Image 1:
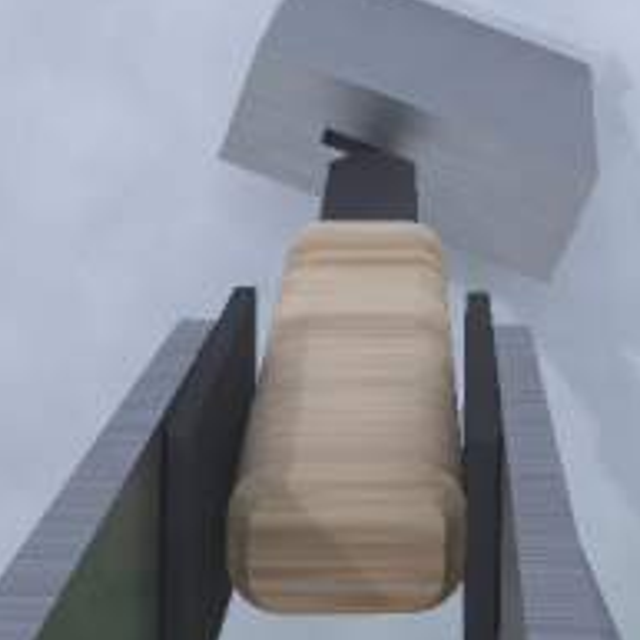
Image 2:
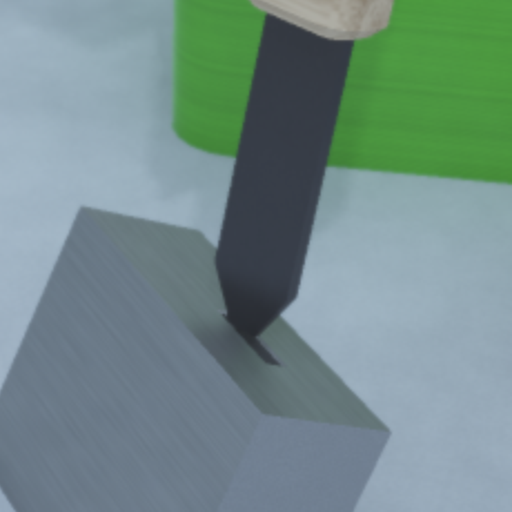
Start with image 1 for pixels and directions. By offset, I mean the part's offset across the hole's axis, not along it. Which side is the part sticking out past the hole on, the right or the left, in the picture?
right
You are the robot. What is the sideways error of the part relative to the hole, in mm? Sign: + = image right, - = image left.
+1.5 mm
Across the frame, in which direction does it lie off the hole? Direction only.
right
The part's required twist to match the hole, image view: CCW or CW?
CW
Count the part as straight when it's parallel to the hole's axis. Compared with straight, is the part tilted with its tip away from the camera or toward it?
It's tilted with its tip away from the camera.
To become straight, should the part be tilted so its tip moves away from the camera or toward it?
It should be tilted so its tip moves toward the camera.
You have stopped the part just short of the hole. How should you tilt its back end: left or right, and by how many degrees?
Left, 4°
